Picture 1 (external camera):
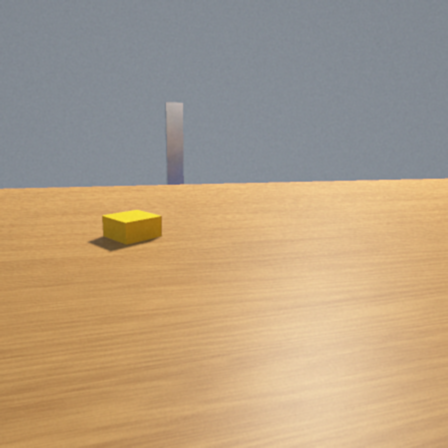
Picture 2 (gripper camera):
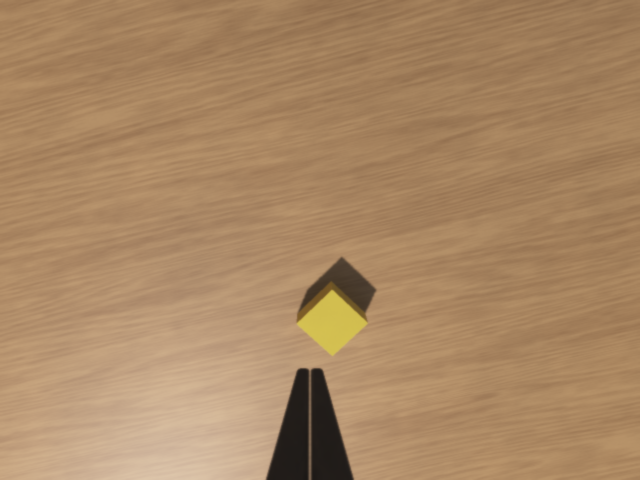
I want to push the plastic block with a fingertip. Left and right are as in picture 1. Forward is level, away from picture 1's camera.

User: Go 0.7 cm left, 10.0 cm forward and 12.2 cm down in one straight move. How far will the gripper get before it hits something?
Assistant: All the way
